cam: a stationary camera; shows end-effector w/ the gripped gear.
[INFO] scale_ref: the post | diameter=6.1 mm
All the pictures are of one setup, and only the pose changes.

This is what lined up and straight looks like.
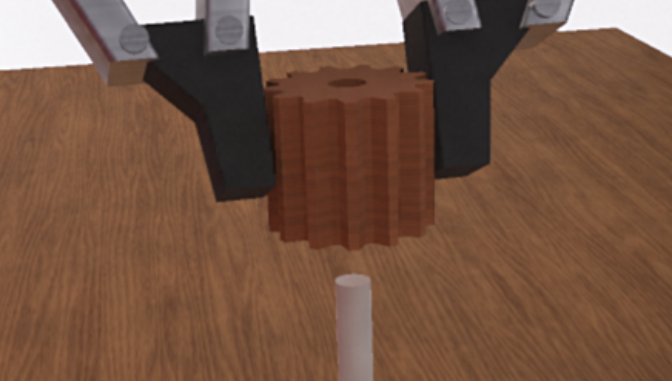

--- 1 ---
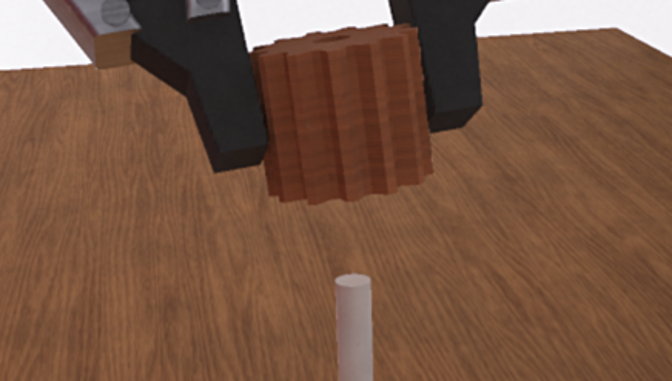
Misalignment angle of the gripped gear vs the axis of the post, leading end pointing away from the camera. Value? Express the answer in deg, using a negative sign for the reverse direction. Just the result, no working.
-3
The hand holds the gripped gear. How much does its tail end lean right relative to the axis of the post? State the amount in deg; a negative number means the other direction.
-6

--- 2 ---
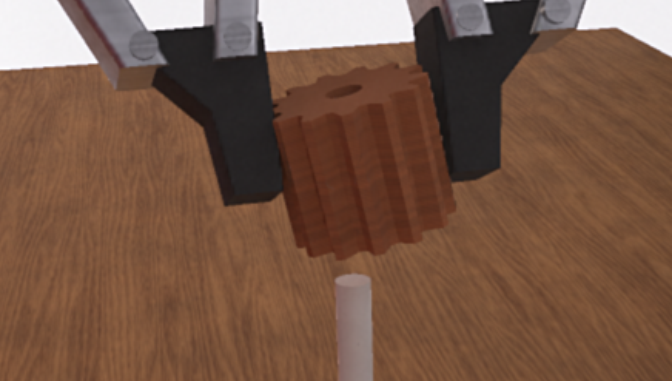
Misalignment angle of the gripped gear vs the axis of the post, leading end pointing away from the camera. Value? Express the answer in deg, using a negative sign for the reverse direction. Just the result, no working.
+2
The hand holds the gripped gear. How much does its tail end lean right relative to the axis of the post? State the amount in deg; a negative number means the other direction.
-11

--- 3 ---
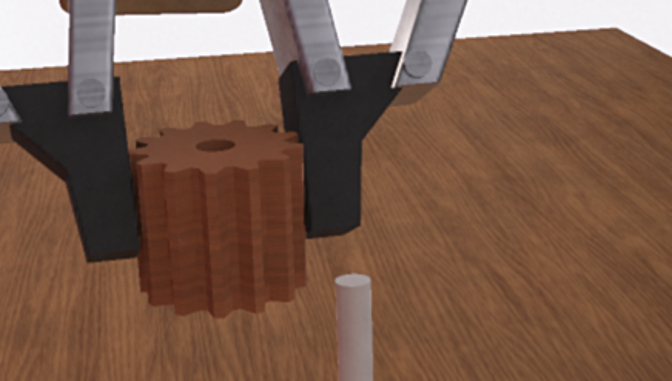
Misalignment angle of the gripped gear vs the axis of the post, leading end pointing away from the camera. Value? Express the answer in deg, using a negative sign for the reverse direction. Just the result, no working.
+3
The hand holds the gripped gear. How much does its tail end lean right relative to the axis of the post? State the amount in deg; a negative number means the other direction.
0
